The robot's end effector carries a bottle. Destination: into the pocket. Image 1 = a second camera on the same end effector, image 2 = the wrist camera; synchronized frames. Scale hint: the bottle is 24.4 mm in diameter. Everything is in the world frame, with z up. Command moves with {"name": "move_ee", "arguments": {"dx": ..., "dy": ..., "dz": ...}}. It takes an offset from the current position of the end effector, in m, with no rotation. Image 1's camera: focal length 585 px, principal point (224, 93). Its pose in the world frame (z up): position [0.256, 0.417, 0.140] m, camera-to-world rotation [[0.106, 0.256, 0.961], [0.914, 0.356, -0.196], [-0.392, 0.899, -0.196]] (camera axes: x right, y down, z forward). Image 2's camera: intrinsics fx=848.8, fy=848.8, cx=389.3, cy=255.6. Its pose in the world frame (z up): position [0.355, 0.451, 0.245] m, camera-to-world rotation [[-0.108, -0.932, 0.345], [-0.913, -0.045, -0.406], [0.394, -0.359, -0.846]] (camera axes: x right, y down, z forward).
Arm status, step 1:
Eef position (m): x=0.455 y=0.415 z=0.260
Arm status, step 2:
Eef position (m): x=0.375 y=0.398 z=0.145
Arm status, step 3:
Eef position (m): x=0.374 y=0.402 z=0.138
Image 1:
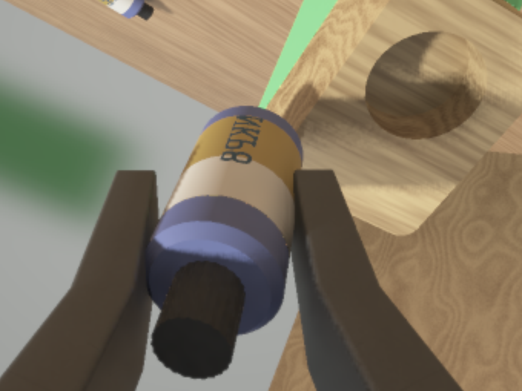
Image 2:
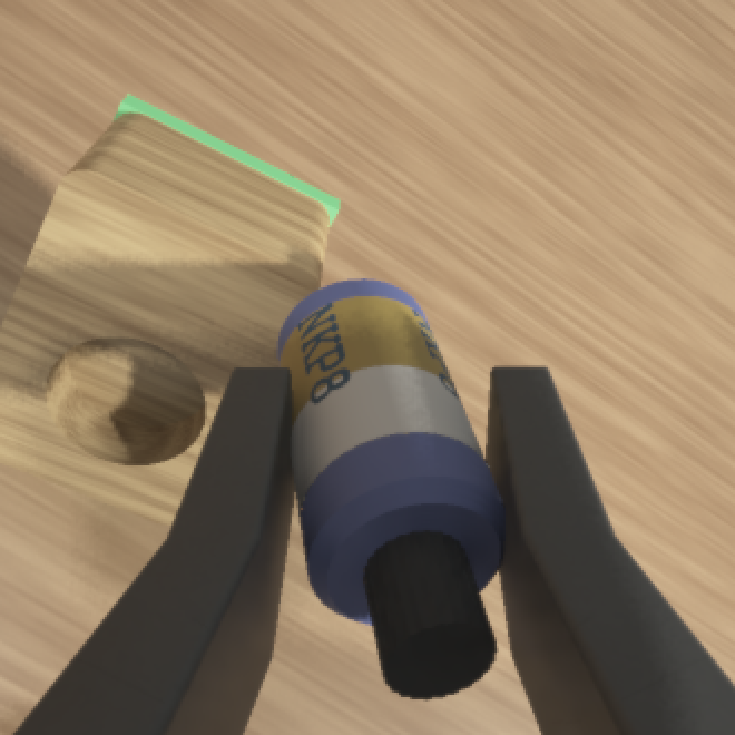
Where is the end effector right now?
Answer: x=0.374 y=0.402 z=0.138

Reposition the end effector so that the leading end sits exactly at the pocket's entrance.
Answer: {"name": "move_ee", "arguments": {"dx": -0.004, "dy": 0.032, "dz": -0.027}}
